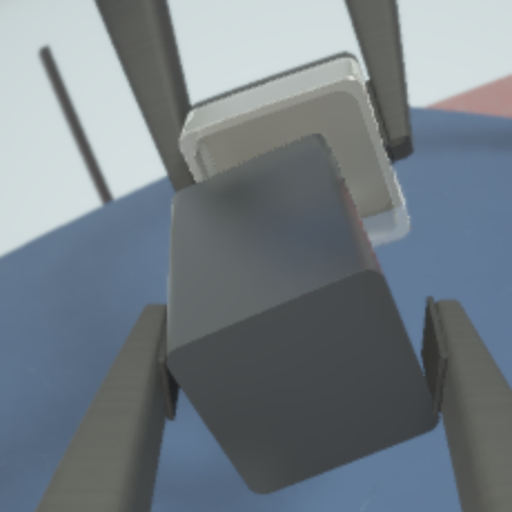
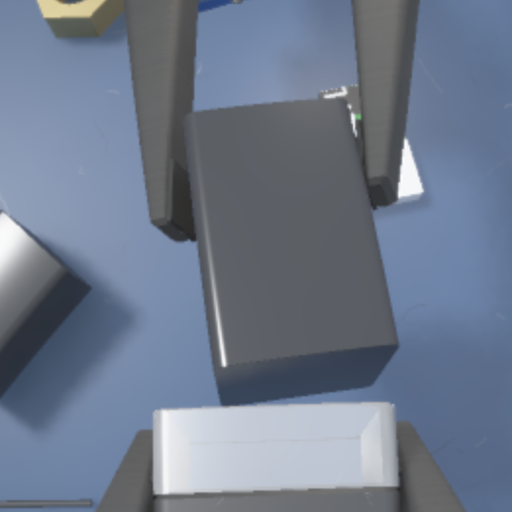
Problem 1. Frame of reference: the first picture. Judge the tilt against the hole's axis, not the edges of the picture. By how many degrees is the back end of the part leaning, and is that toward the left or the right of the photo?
7°, toward the right.

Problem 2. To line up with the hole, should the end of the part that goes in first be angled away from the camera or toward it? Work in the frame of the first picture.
toward

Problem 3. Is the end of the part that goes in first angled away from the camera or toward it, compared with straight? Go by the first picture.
away

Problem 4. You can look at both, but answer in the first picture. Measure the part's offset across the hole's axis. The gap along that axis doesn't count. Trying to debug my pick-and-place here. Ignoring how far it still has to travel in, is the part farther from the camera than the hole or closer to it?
Farther

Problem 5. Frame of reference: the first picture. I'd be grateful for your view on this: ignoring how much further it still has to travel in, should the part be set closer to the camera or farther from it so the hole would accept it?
closer

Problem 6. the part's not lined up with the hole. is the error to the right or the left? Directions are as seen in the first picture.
to the left

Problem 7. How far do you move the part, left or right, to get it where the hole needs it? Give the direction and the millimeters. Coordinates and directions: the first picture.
5 mm right

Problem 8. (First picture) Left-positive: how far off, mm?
5 mm

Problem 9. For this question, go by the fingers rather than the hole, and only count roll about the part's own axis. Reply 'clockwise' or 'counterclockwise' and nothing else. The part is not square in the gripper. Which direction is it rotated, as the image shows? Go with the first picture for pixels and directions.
counterclockwise

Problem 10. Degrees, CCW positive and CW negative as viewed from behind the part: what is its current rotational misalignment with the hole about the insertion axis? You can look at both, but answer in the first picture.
2°

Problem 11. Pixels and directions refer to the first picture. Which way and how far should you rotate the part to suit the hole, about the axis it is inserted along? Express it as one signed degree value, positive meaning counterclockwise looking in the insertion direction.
-2°

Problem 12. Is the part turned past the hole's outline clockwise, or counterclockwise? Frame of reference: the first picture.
counterclockwise
